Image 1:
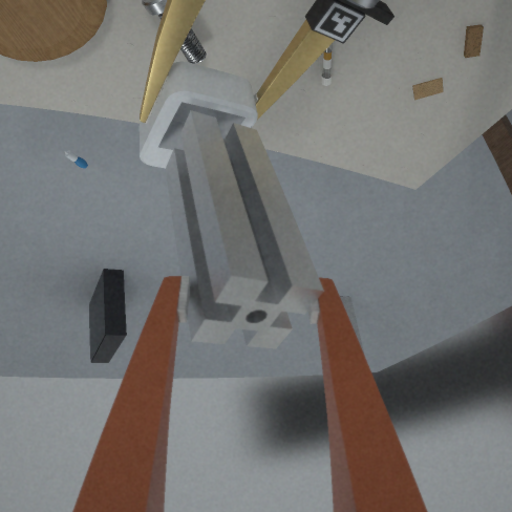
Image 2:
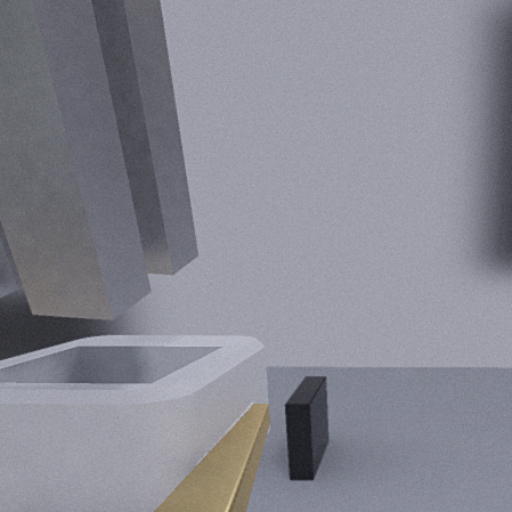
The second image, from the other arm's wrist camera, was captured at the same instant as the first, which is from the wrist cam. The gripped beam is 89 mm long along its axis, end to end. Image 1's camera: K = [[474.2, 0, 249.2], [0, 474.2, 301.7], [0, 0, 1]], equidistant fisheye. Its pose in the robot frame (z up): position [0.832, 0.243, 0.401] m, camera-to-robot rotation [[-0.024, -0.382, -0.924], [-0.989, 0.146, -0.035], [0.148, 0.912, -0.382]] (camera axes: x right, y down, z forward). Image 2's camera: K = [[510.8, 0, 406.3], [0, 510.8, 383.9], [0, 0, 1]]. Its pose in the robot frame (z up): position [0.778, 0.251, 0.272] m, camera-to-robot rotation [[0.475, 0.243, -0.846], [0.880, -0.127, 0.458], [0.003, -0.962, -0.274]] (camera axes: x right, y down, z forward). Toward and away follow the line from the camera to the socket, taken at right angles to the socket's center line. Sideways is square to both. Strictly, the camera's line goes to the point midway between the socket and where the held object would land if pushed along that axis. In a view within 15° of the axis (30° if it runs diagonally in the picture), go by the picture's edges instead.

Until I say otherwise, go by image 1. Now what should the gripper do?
Swing the gripped beam's tail end 4° left and 16° farther from the camera, pivoting on its tip. Shift the gripped beam 3.3 mm left and 5.5 mm farther from the camera. Then push it straight in.
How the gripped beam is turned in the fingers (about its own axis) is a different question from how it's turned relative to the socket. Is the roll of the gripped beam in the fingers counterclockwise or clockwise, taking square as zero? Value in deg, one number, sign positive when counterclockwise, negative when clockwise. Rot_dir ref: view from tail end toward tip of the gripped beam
-25
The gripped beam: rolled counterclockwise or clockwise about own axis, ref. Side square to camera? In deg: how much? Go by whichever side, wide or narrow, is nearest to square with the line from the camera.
Clockwise, 36°
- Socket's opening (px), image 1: [200, 132]
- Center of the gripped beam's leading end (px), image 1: [210, 149]
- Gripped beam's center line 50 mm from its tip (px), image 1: [231, 226]
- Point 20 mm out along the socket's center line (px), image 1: [204, 165]
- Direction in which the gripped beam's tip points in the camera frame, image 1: [-0.21, -0.77, 0.60]
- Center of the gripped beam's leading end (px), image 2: [70, 276]
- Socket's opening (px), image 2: [109, 361]
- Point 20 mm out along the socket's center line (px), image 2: [92, 248]
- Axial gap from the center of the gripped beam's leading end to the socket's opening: 15.5 mm
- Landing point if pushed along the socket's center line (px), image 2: [85, 369]
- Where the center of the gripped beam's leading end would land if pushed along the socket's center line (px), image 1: [207, 123]
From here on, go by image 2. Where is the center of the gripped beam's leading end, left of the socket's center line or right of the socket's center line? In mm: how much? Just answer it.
Left, 3.8 mm
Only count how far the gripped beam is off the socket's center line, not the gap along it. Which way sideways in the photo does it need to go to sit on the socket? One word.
right
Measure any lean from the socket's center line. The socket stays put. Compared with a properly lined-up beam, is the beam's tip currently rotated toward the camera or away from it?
The tip is rotated 15° away from the camera.
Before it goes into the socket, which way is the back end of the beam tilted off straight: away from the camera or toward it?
The back end is tilted 15° toward the camera.
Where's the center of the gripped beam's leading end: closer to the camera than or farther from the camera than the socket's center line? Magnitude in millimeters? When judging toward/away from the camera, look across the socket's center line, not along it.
Closer, 5.2 mm
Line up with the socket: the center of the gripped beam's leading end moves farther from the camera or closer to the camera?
Farther
